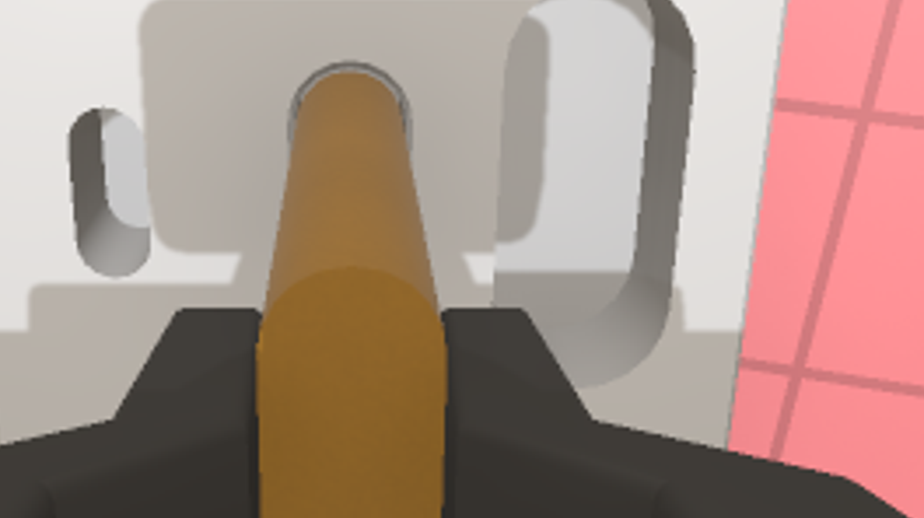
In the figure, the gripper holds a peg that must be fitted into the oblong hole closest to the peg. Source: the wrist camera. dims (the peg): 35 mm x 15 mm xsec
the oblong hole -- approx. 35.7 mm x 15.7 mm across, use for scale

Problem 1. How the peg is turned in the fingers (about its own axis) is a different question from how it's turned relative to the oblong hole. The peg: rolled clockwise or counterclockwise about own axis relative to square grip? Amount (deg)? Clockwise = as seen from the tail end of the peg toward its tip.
0.0 degrees
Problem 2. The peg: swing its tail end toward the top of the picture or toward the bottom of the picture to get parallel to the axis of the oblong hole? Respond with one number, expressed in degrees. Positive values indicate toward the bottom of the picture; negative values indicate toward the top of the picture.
0.2
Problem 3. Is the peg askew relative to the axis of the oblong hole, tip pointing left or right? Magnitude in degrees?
0.0 degrees
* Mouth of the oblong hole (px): [350, 195]
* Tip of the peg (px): [349, 195]
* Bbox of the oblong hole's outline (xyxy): [294, 70, 405, 310]
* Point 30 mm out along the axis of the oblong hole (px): [350, 256]
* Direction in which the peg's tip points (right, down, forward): [0.00, -0.42, 0.91]
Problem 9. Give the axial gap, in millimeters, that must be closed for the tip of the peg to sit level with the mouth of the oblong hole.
Hard to tell from nearly end-on: about 0 to 6 mm. A look from the side would help.
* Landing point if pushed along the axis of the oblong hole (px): [349, 195]
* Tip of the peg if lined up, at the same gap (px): [350, 195]
